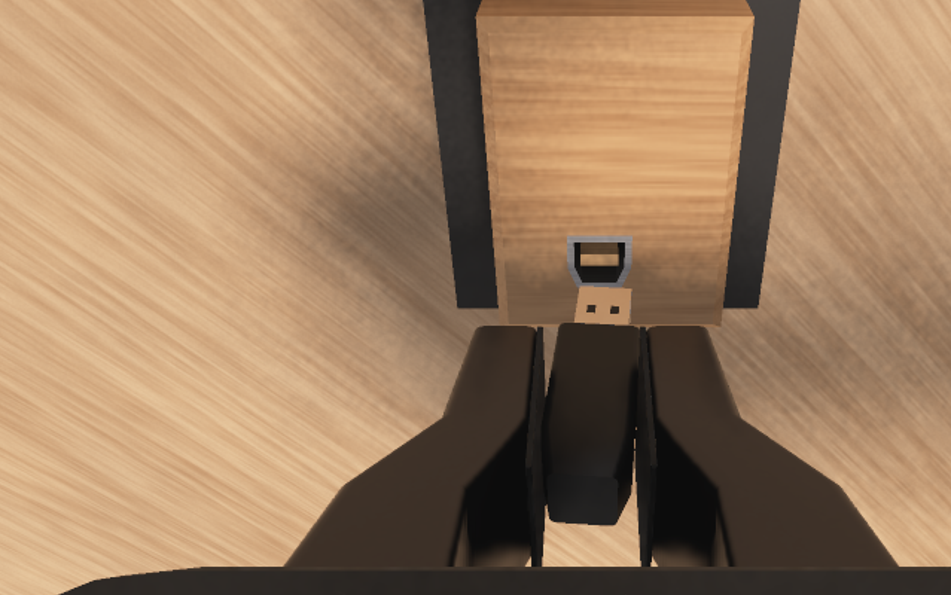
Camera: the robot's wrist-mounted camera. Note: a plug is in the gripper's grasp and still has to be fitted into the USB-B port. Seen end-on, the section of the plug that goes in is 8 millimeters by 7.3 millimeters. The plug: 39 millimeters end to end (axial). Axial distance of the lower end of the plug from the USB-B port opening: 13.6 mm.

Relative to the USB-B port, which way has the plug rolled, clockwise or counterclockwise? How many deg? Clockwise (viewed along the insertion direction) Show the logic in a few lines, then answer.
Across its tip, its midline runs from [580, 303] to [631, 306]
Matched to the USB-B port, that would run from [580, 303] to [631, 306]
So it's rolled about 0°
Answer: 0°
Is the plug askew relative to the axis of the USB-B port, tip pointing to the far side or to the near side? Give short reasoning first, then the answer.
If it were straight, the plug would be seen about 33° from end-on
It's seen about 38° from end-on
Its rear end leans 38 - 33 = 5° to the far side, so its tip points to the near side
Answer: near side
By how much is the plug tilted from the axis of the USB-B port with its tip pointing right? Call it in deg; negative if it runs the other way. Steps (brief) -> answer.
Tip at [605, 304]
30 mm back along its center line: [589, 446]
If it were straight, that would be at [608, 431]
The difference has a component of 19.7 px left
At about 7.66 px/mm, that's 19.7 / 7.66 = 2.6 mm
Its rear end leans asin(2.6 / 30) = 5° that way, so its tip points right
Answer: 5
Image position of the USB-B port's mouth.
[599, 262]
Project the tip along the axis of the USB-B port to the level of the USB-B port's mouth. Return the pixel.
[604, 261]
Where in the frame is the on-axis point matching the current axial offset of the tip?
[600, 306]
